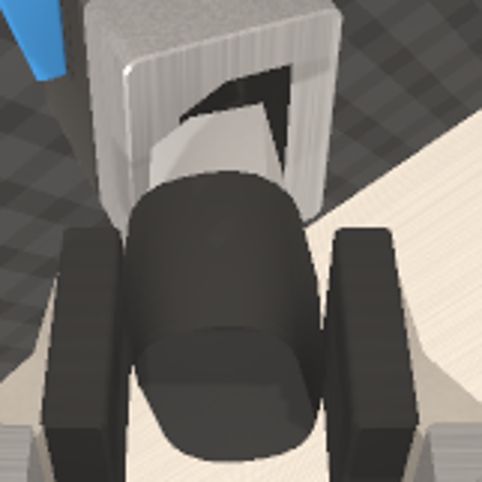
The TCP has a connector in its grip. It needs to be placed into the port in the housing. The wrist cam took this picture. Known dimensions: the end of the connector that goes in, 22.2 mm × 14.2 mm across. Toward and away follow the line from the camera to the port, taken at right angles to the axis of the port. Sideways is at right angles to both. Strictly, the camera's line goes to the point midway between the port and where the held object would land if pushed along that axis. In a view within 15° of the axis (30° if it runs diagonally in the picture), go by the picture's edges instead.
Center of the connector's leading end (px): (225, 182)
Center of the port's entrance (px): (235, 149)
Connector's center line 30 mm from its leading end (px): (227, 379)
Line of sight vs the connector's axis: 42°
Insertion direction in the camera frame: [-0.41, -0.71, 0.57]
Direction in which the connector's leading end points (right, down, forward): [0.00, -0.76, 0.66]
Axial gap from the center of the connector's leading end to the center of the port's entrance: 4.0 mm
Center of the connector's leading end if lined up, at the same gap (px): (249, 169)
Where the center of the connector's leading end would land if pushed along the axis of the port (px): (211, 161)
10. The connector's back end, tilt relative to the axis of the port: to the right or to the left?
Left
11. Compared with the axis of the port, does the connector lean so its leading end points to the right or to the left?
Right
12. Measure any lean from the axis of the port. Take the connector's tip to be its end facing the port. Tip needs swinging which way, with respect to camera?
Toward the camera.
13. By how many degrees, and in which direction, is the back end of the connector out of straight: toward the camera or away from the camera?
12°, toward the camera
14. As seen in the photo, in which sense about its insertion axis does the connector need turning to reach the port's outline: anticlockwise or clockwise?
clockwise
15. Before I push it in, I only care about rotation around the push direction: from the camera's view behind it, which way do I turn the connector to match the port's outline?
Clockwise
